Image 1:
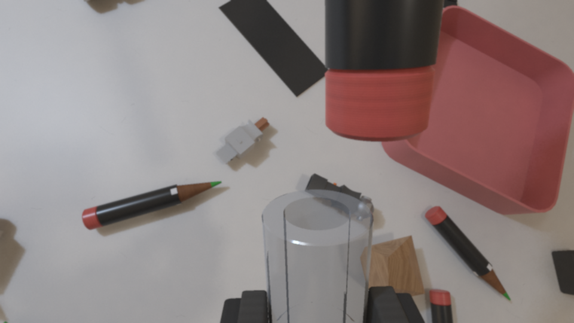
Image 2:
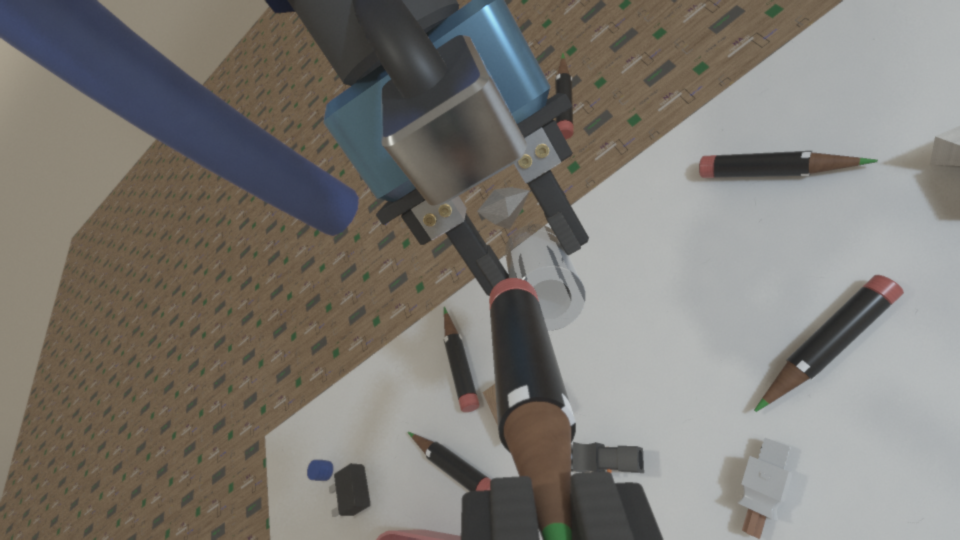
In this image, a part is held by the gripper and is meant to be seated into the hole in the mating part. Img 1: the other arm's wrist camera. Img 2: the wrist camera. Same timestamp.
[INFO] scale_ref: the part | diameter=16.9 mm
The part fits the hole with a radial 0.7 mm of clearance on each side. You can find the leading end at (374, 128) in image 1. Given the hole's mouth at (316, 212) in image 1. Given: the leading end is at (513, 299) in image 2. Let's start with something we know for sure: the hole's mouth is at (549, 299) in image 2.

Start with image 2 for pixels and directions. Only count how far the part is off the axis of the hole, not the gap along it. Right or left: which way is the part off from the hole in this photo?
It's off to the left.
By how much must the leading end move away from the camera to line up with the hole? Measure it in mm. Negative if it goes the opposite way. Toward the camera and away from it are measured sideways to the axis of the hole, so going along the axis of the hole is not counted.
+18.2
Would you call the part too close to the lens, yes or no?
Yes
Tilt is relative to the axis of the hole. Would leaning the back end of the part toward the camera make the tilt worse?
Yes
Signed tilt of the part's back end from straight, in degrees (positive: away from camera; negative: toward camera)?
-3°
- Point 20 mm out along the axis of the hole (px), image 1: (316, 141)
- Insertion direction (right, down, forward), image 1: [0.03, 0.94, 0.33]
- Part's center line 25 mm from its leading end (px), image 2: (519, 332)
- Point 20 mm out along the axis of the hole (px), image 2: (557, 323)
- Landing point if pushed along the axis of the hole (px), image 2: (507, 268)
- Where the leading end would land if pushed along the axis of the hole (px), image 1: (365, 261)
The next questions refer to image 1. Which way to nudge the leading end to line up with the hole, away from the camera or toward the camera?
Away
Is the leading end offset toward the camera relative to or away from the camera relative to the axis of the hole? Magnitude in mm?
19.4 mm toward
